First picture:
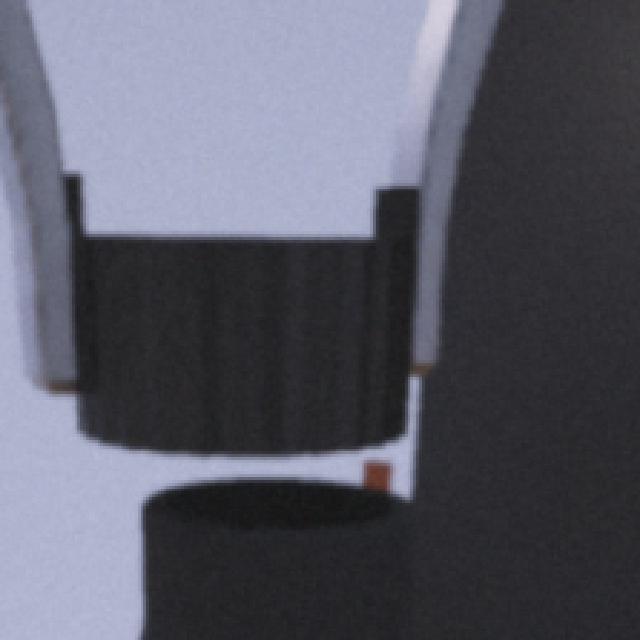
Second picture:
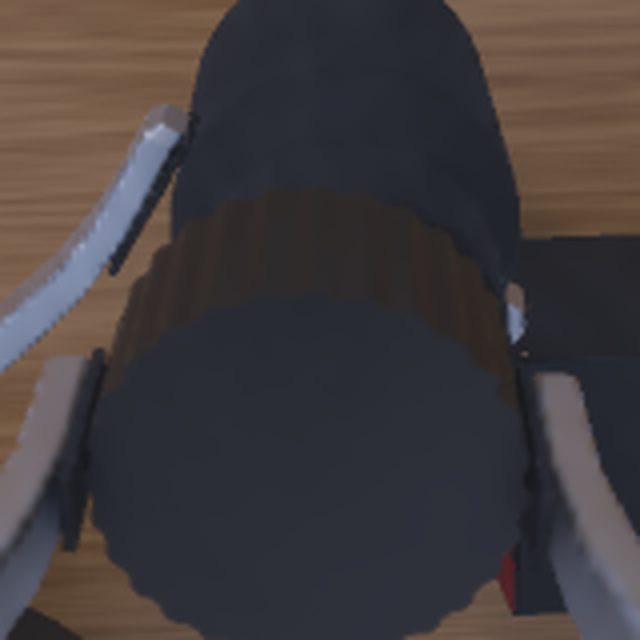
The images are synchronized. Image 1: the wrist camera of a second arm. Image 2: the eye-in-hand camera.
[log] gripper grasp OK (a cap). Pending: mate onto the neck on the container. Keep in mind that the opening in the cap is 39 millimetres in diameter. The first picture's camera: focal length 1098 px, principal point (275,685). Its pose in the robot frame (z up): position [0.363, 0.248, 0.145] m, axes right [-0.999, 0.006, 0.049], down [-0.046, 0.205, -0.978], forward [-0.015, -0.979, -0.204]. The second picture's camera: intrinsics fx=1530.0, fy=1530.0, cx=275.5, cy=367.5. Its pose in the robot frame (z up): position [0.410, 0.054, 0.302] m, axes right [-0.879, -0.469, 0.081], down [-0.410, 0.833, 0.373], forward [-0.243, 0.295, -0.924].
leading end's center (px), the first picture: (243,428)
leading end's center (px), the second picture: (310,367)
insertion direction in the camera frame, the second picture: [0.02, -0.49, 0.87]
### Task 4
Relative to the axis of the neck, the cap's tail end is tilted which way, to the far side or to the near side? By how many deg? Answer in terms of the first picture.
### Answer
near side, 1°
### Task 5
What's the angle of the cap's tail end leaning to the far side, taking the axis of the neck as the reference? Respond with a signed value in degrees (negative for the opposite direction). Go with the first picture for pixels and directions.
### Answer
-1
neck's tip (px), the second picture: (349,344)
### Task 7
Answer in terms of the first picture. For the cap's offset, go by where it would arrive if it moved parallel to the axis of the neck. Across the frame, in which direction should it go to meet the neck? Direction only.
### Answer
right
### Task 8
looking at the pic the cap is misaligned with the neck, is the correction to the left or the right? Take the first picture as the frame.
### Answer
to the right
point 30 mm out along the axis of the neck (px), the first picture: (286,261)
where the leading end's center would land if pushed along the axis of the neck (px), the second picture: (310,325)
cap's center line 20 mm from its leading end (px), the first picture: (243,264)
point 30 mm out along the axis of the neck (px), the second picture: (355,492)
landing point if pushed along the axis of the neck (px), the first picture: (242,501)
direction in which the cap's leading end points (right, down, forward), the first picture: [-0.01, 0.92, 0.38]
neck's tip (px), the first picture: (280,501)
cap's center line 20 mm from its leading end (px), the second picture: (306,470)
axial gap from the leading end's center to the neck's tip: 9.6 mm
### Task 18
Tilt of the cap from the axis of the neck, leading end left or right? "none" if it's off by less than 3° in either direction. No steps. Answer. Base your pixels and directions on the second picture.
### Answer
none
